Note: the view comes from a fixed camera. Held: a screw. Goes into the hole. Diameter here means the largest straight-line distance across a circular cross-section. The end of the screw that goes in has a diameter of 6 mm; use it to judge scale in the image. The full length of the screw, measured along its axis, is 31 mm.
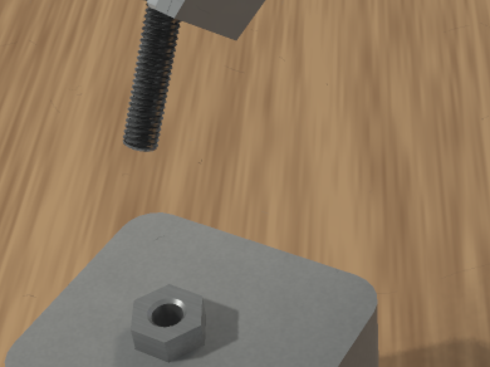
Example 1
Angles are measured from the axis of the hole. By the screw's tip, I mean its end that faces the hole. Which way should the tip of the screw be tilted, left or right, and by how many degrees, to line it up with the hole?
Right, 21 degrees

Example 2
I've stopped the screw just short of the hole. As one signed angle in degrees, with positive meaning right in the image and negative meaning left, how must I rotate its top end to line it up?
-21°

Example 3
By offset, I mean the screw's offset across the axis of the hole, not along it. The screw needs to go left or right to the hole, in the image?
Left

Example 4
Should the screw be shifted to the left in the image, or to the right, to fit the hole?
It should be shifted to the left.

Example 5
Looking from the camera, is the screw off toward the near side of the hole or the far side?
Near side

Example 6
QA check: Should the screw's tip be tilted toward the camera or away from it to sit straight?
The tip should be tilted 16° away from the camera.

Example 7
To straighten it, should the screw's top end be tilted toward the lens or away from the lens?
Toward the lens, 16 degrees.
